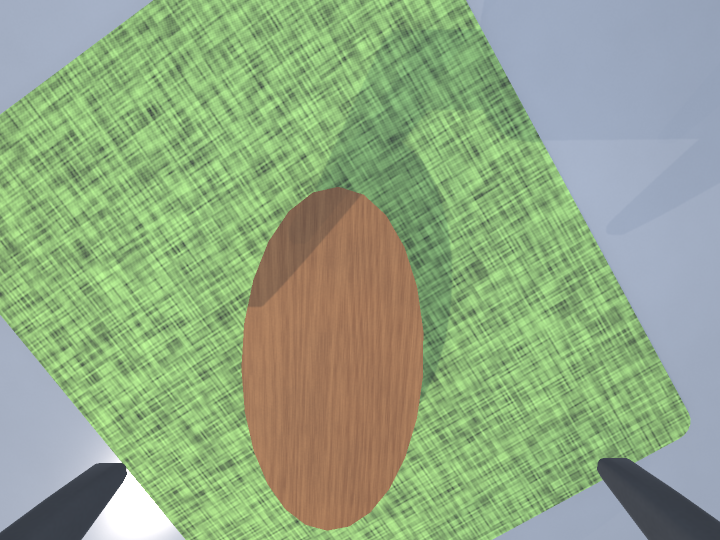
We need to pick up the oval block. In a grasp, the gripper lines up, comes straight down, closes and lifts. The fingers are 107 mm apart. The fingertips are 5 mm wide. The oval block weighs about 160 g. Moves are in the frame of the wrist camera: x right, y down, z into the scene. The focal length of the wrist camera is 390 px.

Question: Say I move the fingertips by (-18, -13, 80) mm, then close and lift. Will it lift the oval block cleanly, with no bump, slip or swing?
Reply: Yes.
